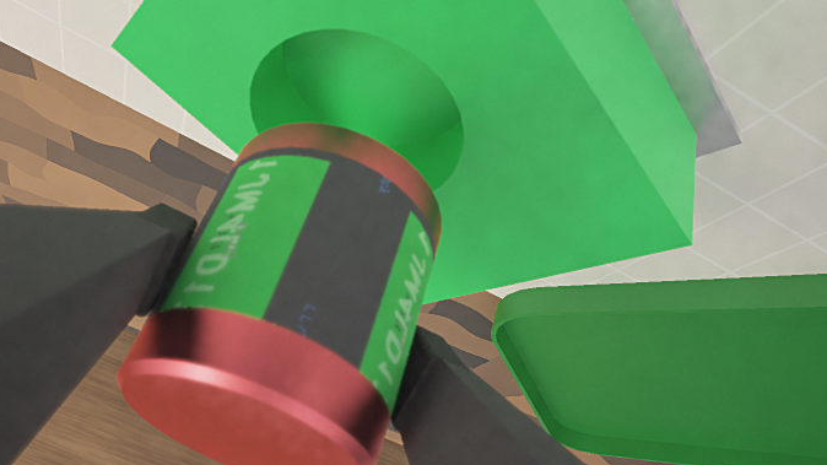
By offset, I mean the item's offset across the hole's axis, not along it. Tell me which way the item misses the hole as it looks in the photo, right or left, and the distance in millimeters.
Right, 4 millimeters

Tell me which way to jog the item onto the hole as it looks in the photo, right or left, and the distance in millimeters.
Left, 4 millimeters

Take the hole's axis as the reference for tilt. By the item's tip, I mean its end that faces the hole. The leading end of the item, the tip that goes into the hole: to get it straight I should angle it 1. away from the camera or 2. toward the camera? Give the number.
2

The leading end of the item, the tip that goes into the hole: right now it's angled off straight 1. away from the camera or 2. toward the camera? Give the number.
1

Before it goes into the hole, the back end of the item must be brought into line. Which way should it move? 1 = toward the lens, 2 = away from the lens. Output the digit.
2

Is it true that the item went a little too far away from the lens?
Yes
